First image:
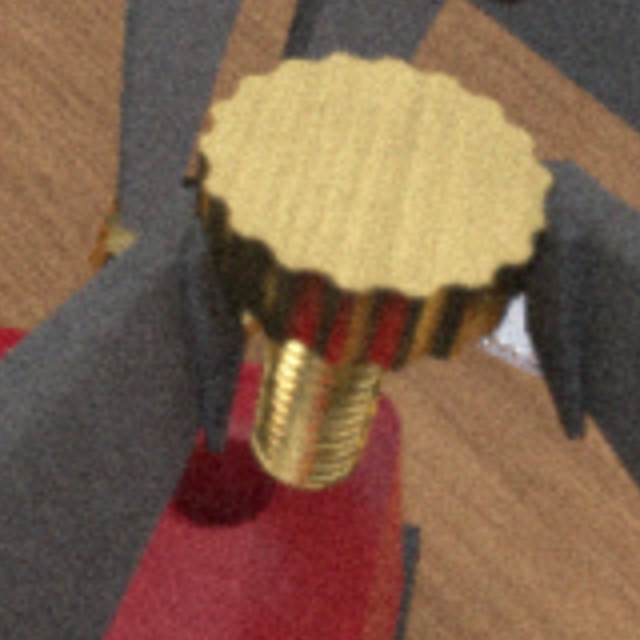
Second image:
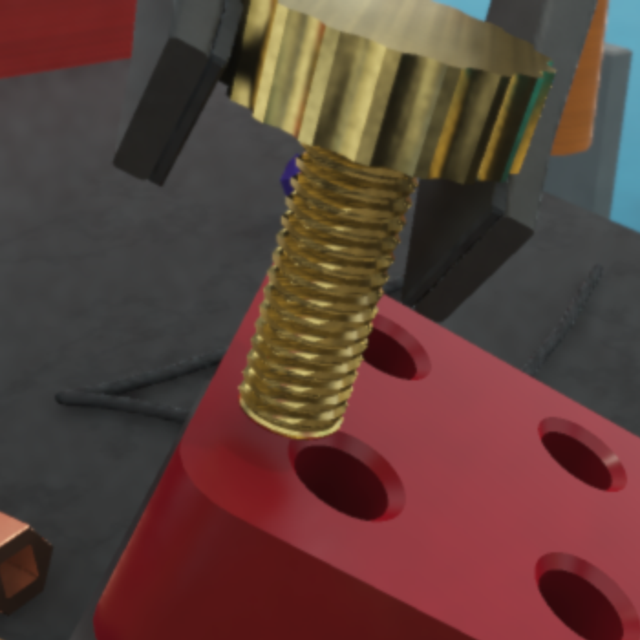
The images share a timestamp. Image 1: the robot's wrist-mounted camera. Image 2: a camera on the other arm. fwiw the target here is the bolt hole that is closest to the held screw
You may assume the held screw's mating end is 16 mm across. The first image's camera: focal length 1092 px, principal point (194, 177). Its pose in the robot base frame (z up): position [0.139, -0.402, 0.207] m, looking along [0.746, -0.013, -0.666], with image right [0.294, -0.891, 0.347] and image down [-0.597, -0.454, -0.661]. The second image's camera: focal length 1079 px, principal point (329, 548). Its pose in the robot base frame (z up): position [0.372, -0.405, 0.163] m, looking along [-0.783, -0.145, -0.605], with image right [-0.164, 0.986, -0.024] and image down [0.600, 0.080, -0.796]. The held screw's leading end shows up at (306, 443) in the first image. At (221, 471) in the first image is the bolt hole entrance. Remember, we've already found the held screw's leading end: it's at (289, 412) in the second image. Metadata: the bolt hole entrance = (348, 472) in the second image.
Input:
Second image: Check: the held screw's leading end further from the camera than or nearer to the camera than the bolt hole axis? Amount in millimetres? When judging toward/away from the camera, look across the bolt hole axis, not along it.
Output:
Nearer, 4.3 mm
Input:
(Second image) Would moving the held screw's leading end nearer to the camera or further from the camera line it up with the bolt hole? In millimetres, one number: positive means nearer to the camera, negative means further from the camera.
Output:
-4.3
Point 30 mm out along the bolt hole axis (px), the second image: (449, 318)
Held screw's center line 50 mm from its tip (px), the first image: (368, 190)
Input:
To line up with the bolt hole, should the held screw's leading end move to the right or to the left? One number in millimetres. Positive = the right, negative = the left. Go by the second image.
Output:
12.2
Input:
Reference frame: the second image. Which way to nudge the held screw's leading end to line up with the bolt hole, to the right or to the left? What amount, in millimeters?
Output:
Right, 12.2 mm
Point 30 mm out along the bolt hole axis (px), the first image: (196, 326)
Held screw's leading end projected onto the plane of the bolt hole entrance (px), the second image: (271, 443)
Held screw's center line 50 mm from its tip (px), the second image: (389, 56)
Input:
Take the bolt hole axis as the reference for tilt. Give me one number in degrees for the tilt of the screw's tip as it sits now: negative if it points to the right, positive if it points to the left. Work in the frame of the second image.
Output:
-13°
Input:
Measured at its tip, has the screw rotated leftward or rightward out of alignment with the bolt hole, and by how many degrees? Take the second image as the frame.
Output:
Rightward, 13°
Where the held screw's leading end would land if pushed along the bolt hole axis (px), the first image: (308, 471)
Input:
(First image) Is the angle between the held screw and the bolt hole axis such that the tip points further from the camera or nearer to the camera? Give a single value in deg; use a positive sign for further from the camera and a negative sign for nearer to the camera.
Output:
7
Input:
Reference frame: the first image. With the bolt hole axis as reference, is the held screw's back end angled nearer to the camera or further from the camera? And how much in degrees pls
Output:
Nearer, 7°
